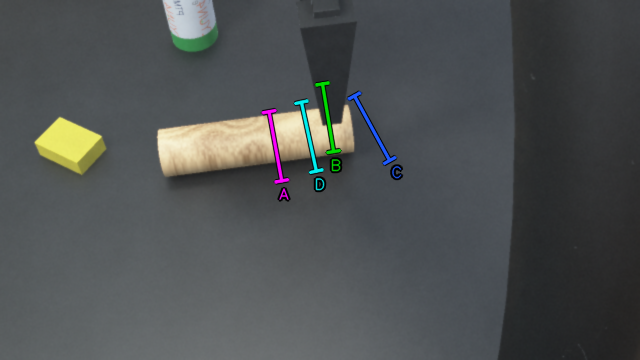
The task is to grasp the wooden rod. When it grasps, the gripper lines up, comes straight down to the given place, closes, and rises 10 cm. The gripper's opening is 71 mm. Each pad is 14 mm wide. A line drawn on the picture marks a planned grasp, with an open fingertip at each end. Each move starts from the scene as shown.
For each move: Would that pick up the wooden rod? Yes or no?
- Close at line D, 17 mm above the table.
Yes
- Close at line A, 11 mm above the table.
Yes
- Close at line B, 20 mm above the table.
Yes
